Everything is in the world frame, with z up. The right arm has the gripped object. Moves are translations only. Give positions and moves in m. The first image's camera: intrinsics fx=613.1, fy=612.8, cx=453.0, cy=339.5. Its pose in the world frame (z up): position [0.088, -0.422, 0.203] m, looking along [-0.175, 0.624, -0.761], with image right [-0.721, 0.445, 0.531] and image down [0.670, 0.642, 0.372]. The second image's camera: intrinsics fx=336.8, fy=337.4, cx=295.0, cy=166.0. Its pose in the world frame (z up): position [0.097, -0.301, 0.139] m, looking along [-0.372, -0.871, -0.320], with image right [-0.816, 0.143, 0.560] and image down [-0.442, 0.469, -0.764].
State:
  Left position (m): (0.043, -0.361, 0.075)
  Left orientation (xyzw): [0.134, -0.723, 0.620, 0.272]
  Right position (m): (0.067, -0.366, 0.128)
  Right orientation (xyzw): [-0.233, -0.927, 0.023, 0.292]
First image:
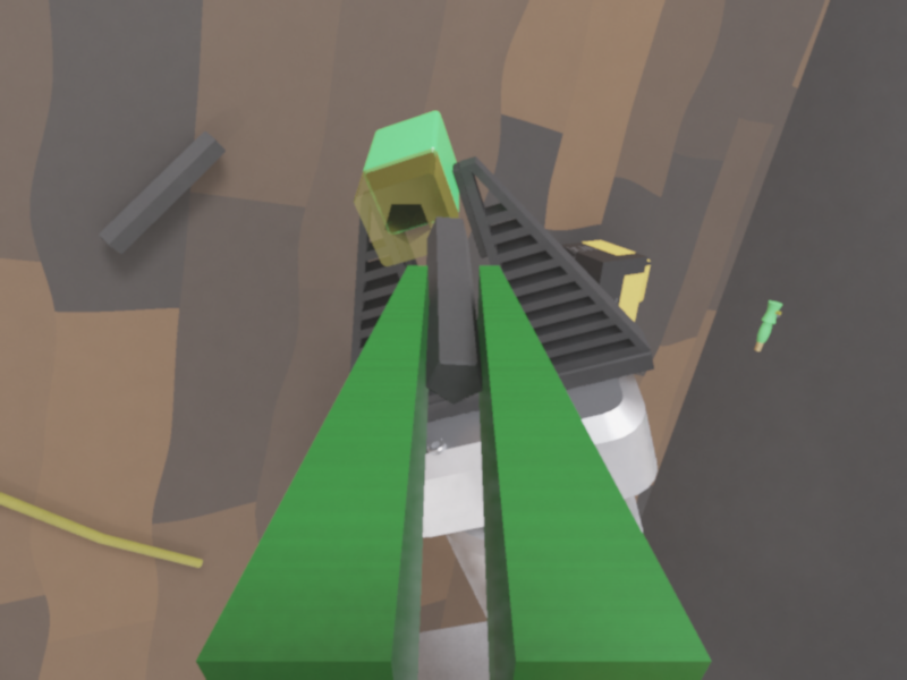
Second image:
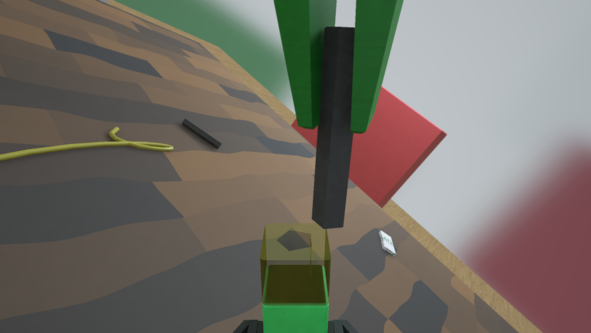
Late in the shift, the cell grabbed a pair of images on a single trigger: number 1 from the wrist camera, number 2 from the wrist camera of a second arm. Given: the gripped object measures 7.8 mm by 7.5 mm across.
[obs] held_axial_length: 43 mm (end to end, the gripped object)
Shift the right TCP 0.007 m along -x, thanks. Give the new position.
(0.060, -0.366, 0.128)
